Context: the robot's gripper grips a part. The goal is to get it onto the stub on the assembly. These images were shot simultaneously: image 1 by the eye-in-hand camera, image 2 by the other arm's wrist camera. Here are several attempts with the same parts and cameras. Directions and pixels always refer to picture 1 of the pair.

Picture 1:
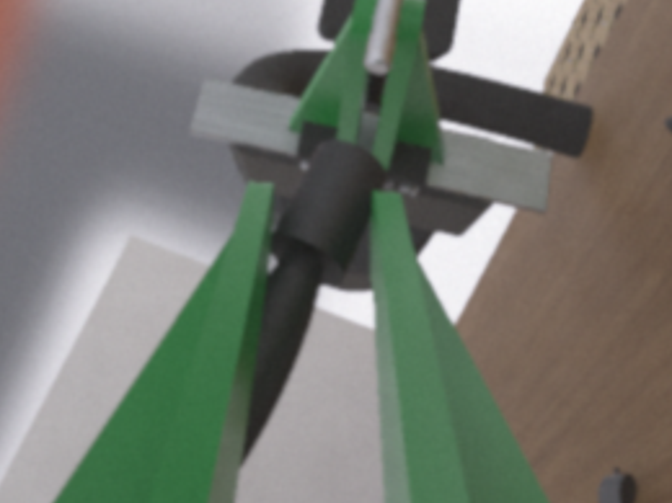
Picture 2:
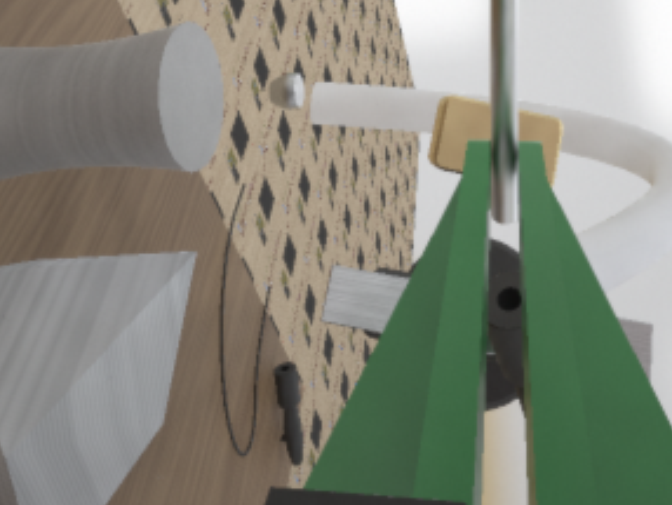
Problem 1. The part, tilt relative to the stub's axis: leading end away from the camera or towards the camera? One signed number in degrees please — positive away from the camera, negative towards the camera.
11
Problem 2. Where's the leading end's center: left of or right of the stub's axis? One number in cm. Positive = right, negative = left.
-0.11
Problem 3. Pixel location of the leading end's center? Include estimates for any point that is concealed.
[351, 164]
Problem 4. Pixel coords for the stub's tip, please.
[377, 68]
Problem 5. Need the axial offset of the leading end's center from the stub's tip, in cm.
2.17

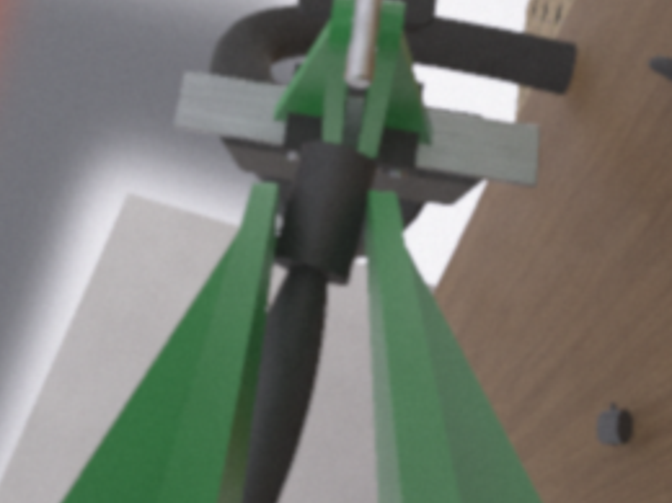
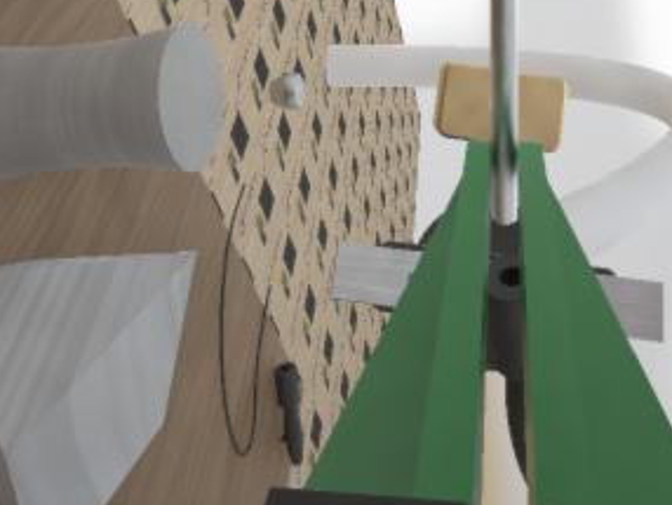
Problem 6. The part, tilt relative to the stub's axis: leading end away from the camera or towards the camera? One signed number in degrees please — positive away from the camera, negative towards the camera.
0
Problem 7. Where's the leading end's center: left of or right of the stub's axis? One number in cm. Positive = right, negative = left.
-0.16
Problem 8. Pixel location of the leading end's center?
[339, 155]
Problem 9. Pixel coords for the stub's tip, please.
[358, 82]
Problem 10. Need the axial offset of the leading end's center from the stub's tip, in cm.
1.54

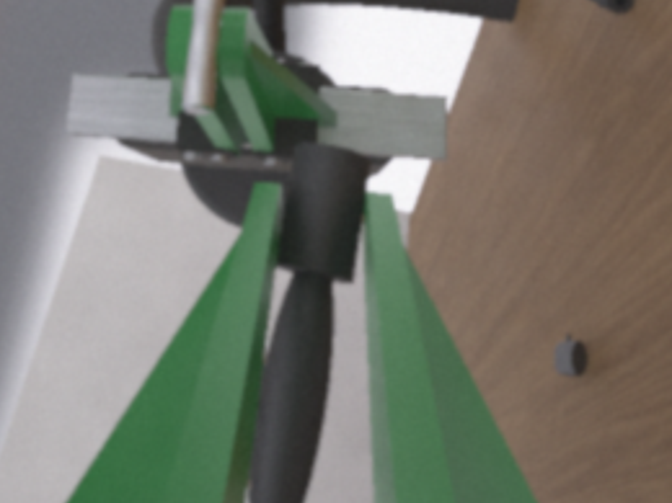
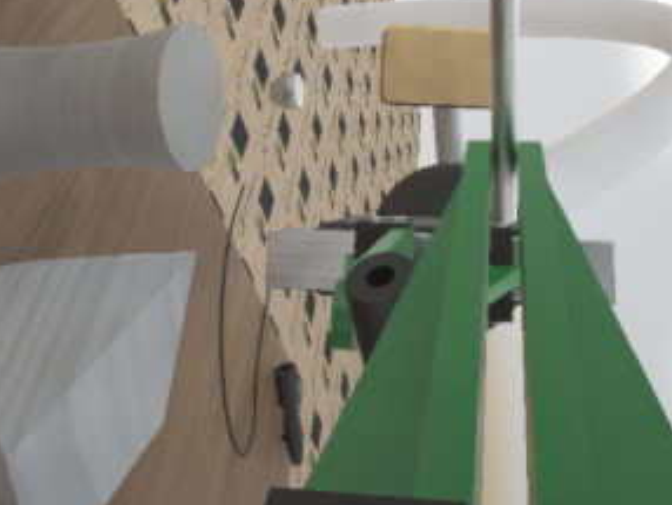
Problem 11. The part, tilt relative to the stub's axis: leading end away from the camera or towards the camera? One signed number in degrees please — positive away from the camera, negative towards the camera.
-1
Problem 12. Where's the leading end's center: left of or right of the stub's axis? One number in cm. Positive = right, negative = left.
2.52
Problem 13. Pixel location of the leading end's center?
[333, 153]
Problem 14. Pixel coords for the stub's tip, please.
[197, 111]
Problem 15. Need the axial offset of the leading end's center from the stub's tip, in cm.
0.22

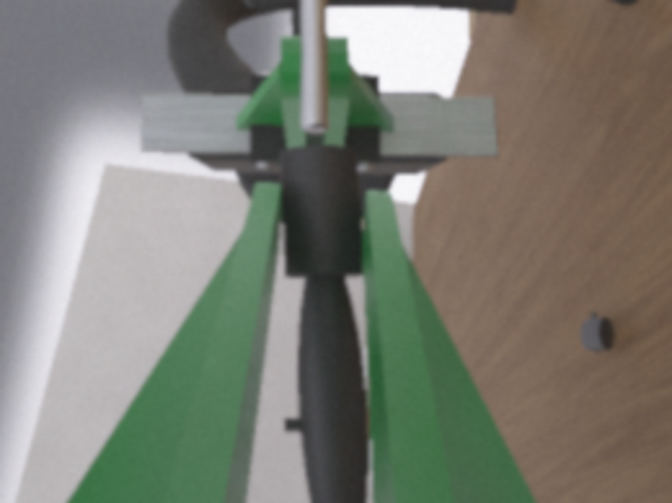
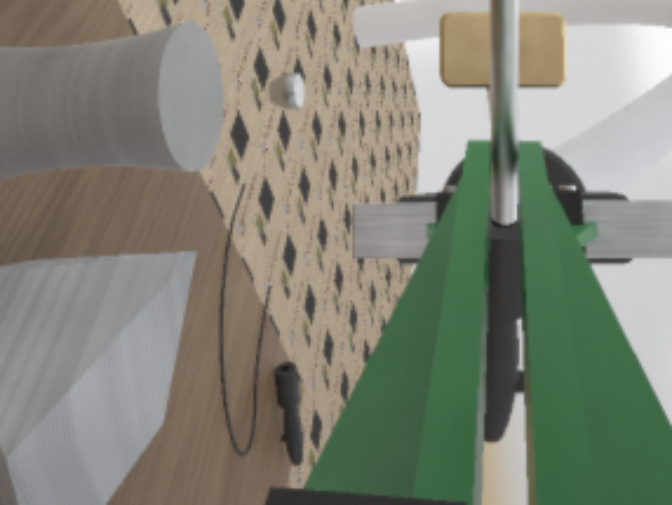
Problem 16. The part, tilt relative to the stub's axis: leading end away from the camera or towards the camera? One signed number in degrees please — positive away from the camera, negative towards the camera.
-1
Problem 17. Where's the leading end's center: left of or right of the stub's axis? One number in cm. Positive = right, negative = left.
0.04
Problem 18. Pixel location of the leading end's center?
[317, 152]
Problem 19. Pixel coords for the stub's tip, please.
[315, 130]
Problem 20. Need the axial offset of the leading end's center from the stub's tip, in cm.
0.61

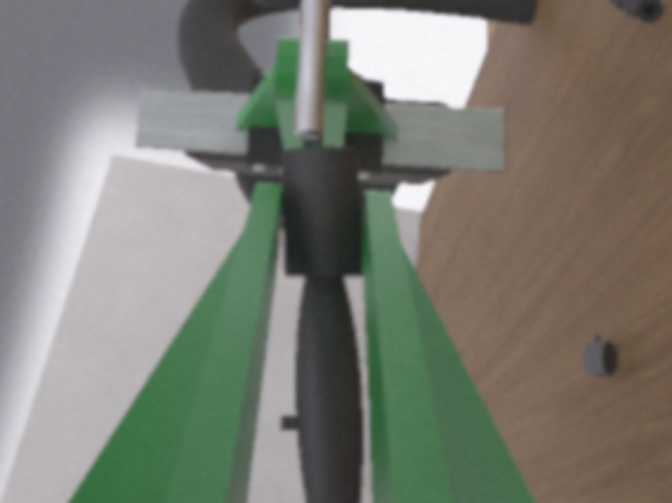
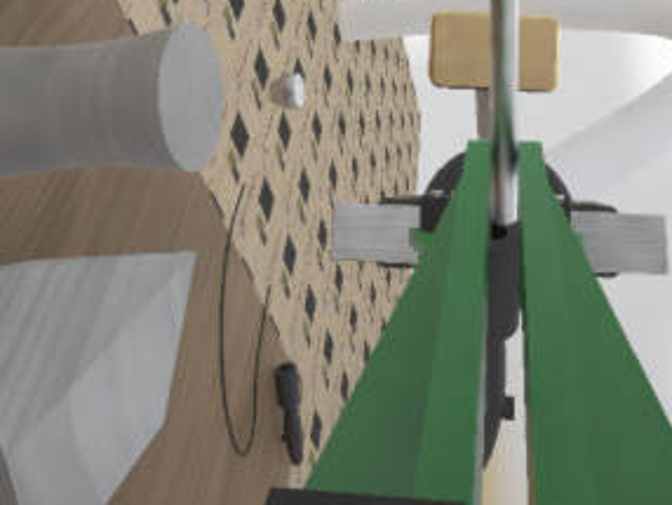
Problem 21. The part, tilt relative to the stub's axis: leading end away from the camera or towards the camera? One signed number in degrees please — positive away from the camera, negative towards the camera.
-4
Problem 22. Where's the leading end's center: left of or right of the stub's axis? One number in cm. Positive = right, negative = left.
0.22
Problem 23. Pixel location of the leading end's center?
[319, 152]
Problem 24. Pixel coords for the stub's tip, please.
[308, 136]
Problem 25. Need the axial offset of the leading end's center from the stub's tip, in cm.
0.26
